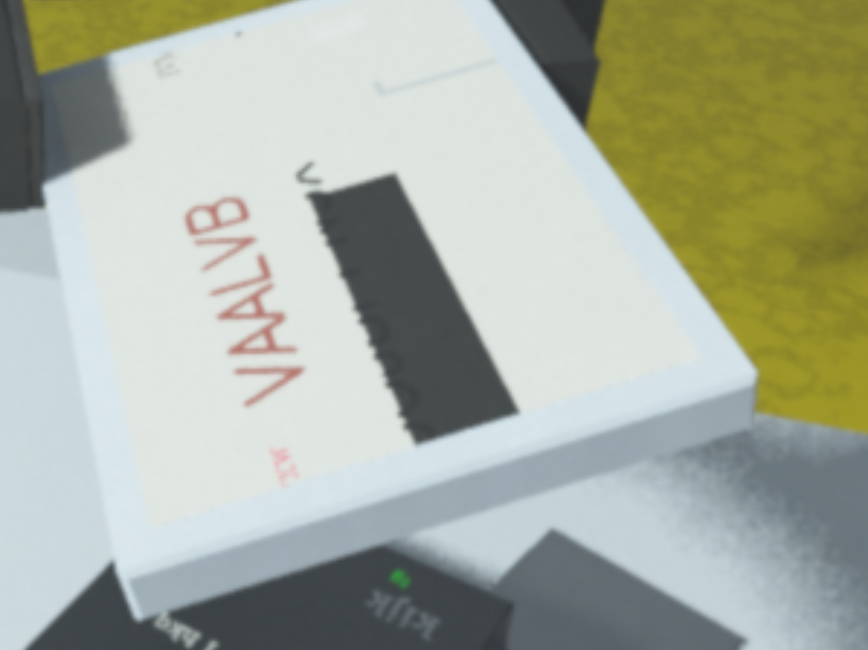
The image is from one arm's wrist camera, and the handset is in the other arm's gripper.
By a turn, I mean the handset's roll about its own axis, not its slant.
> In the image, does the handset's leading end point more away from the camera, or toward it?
Toward

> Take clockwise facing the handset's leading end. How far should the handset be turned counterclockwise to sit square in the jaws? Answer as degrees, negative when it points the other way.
-14

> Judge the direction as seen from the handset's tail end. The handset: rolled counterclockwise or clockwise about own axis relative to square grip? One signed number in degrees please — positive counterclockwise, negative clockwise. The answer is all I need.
-14
